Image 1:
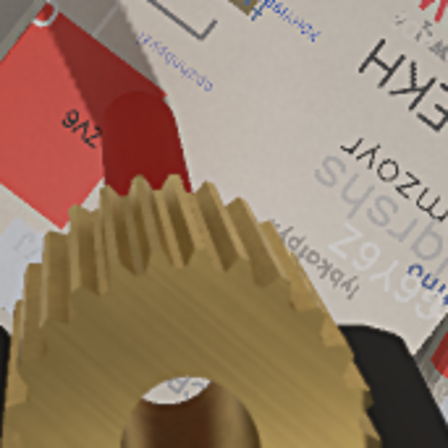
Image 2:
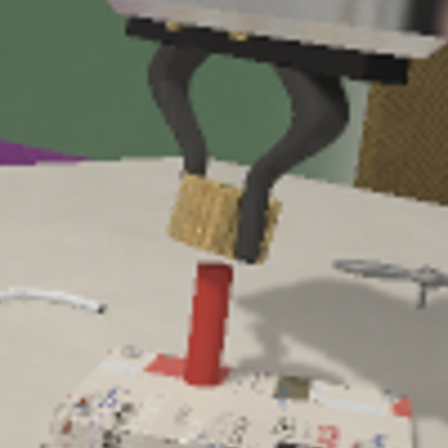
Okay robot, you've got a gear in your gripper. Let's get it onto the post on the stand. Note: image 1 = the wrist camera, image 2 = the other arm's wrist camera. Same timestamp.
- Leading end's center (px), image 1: [165, 339]
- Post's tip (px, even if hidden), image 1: [164, 298]
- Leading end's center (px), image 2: [215, 248]
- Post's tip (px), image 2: [215, 265]
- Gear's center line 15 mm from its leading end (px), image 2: [232, 191]
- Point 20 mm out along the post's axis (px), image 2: [225, 187]
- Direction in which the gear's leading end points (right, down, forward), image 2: [-0.29, 0.95, 0.13]
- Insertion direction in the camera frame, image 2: [-0.12, 0.97, 0.22]
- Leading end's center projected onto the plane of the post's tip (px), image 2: [213, 265]
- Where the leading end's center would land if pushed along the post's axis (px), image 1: [160, 305]
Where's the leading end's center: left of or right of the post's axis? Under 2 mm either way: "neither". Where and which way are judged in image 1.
neither
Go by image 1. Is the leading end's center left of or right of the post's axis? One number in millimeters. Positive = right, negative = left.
-0.4
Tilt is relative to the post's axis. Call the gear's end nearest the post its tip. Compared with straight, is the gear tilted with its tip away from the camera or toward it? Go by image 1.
It's tilted with its tip away from the camera.
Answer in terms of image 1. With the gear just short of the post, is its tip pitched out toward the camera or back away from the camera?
Back away from the camera
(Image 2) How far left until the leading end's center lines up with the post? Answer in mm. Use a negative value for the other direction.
-0.7
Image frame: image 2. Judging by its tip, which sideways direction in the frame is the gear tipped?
Left
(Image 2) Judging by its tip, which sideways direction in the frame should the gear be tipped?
Right
